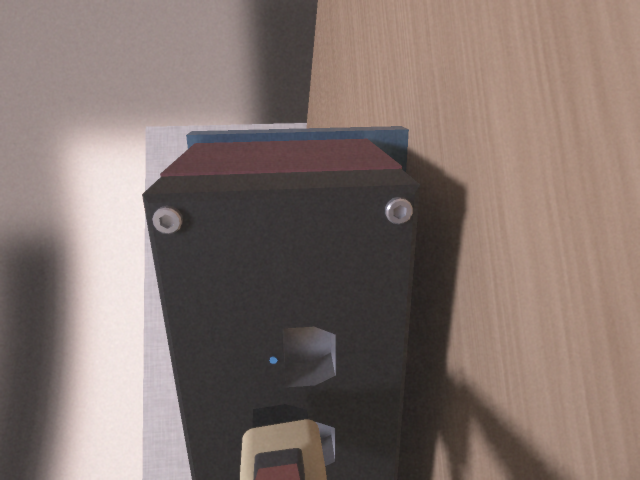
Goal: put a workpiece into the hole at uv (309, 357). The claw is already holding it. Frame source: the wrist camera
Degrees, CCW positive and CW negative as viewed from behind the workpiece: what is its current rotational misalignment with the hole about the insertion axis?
4.2°
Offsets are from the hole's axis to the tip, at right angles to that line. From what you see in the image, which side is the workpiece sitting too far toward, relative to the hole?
The left
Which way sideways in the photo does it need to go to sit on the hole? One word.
right
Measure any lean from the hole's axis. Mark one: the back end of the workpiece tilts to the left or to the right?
right
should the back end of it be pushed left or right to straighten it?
left
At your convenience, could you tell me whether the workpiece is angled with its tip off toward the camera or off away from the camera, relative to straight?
Away
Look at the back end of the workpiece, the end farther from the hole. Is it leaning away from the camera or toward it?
Toward it
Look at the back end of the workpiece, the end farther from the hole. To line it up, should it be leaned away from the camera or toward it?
Away
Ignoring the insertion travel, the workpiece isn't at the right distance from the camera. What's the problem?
It's too far from the camera.
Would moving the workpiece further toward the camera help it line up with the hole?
Yes
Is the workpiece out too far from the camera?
Yes
